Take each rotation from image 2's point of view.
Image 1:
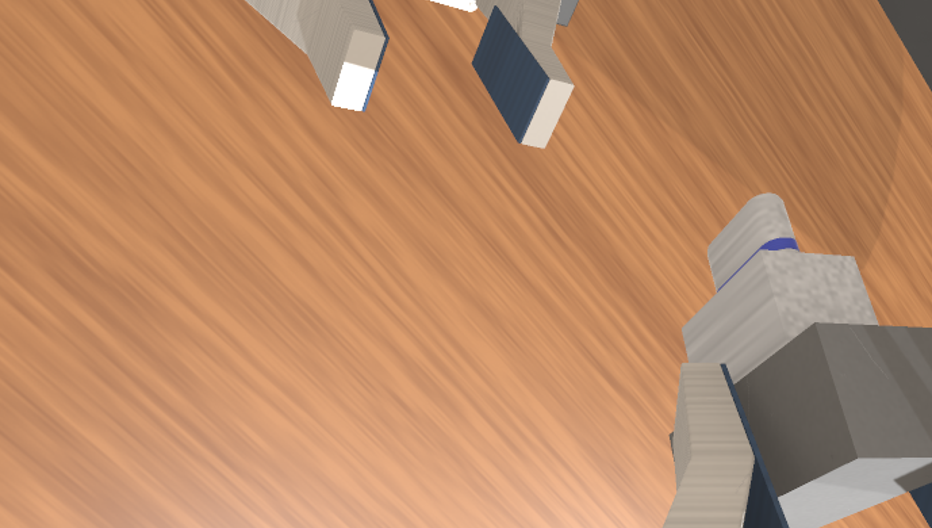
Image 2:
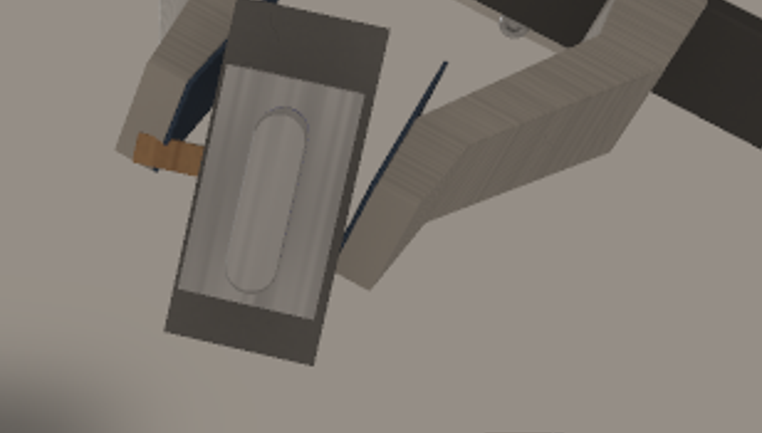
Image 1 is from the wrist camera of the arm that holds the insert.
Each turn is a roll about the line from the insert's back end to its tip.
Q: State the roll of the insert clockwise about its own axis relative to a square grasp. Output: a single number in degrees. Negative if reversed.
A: -15.7
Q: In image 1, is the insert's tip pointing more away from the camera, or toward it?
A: away
